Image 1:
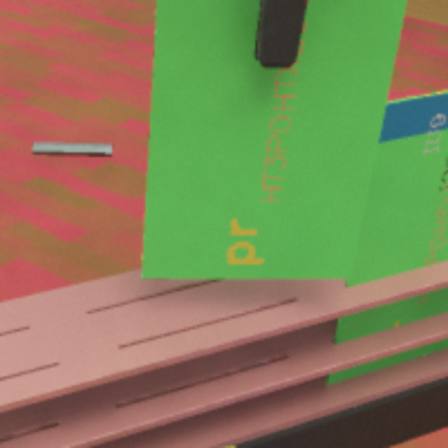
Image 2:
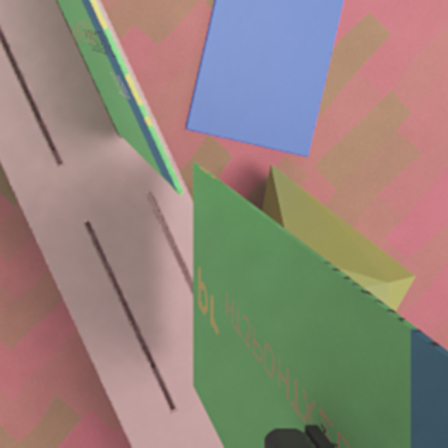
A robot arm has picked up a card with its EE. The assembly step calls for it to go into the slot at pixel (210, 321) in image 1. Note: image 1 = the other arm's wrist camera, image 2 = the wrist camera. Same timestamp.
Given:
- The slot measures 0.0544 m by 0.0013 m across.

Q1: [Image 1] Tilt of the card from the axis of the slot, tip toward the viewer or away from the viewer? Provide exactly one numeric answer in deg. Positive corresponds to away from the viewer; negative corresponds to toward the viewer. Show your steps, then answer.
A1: Tip at [246, 278]
50 mm back along its center line: [271, 85]
If it were straight, that would be at [271, 85]
The difference has a component of 0.3 px away from the viewer
At about 1.57 px/mm, that's 0.3 / 1.57 = 0.2 mm
Its rear end leans asin(0.2 / 50) = 0° that way
Answer: 0
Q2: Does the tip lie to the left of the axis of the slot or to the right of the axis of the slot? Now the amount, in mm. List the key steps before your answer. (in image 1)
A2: Tip at [246, 278], slot at [210, 321]
Gap along the axis ≈ 11.2 mm
Pushed straight in, it lands at [241, 315]
Its miss has a component of 29.9 px to the right
Scale that way ≈ 3.83 px/mm
Offset = 29.9 / 3.83 = 7.8 mm
Answer: Right, 7.8 mm
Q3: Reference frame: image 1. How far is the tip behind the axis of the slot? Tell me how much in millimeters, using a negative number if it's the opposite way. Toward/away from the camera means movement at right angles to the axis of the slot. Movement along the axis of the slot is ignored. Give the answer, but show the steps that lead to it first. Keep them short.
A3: Image 1: tip at [246, 278], slot at [210, 321]
Image 2: tip at [194, 274], slot at [192, 287]
Let g be the gap along the axis, d the offset away from image 1's camera, and s the offset to the right in image 1
s ≈ 7.8 mm
In image 1 it looks 11.9 mm out along the axis: 0.84 g + 0.54 d - 0.01 s = 11.9
In image 2 it looks -2.2 mm out along the axis: 0.49 g - 0.63 d - 0.61 s = -2.2
Solving: g = 11.2 mm, d = 4.7 mm
Answer: 4.7
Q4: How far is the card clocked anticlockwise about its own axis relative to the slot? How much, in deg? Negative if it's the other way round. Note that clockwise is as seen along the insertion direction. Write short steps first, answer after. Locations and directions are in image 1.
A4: Across its tip, its midline runs from [147, 278] to [344, 278]
Matched to the slot, that would run from [159, 300] to [327, 258]
So it's rolled about 25° clockwise
Answer: -25
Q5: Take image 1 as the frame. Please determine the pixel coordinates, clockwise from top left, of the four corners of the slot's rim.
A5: [120, 344], [292, 298], [294, 300], [123, 346]
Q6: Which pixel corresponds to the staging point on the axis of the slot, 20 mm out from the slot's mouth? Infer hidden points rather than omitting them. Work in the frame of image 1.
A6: [218, 253]
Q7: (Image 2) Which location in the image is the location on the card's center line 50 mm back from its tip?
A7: [297, 414]
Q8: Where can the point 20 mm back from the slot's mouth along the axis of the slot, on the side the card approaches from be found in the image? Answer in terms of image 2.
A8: [220, 328]
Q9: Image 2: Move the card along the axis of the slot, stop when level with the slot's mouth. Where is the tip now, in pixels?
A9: [180, 255]
